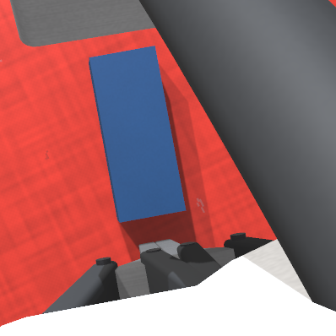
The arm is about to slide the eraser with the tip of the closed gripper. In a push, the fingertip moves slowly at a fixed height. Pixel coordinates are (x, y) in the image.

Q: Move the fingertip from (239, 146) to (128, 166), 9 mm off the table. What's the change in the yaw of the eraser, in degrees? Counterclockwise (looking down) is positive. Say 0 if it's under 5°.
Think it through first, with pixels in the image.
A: In the image, it goes mostly left.
The center of mass is at (135, 134).
The push's line passes below the center of mass.
Pushing left, below the center of mass, turns it clockwise.
Answer: -26
